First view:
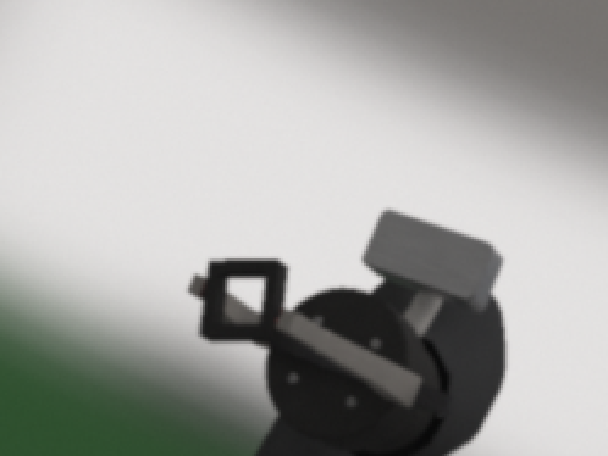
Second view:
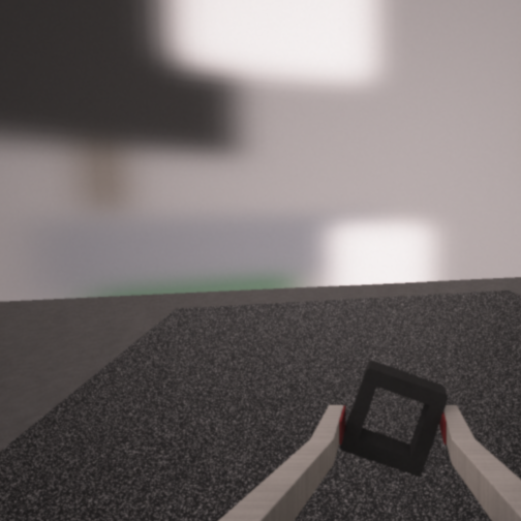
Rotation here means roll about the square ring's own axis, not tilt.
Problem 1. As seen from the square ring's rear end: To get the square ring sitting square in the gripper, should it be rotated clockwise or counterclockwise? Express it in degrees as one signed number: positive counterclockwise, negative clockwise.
19
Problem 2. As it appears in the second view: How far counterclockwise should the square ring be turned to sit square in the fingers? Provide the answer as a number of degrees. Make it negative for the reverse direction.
19
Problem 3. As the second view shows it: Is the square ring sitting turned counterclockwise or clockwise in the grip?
Clockwise
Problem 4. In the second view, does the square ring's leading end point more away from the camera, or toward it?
Away
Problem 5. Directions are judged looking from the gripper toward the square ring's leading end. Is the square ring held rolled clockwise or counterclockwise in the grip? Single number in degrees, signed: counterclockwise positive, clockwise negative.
-19
